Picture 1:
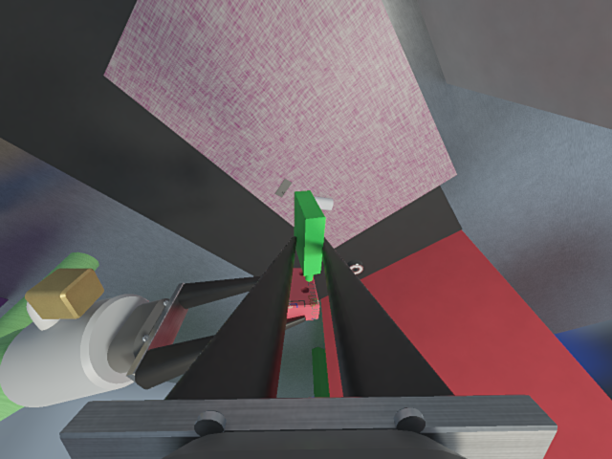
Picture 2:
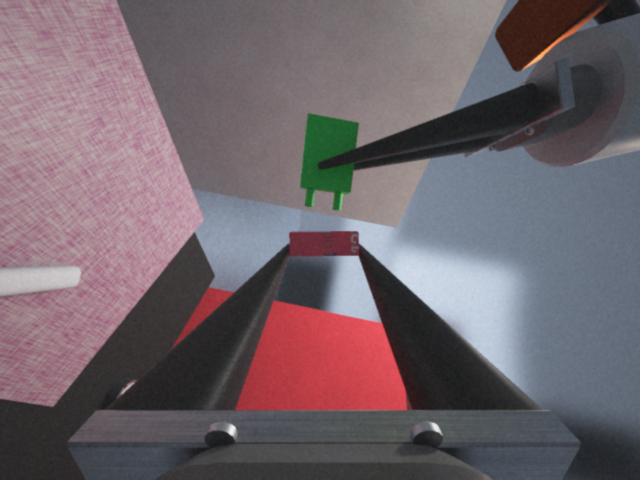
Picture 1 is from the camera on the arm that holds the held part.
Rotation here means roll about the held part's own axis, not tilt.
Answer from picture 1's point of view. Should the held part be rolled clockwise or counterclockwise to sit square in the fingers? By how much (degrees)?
clockwise, 14 deg
